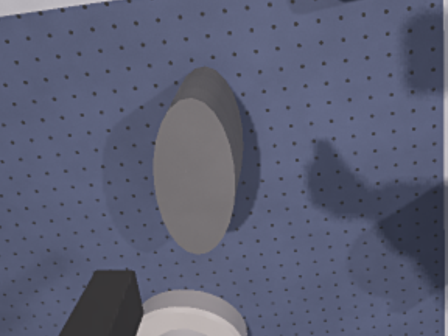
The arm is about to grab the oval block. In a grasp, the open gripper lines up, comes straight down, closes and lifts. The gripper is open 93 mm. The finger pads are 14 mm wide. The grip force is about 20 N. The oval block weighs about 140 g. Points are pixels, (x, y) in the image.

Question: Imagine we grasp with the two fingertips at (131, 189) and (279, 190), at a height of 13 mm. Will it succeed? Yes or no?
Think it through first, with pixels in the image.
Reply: Way in: clear.
The fingers overlap it by 30 mm from their tips.
Width at the pads: 41 mm
Once gripped, the pads press on it about 10° from head-on.
Weight: about 140 g
Center of mass: (201, 163), 25 mm horizontally from the middle of where it's gripped
The pads can hold that.
Answer: Yes
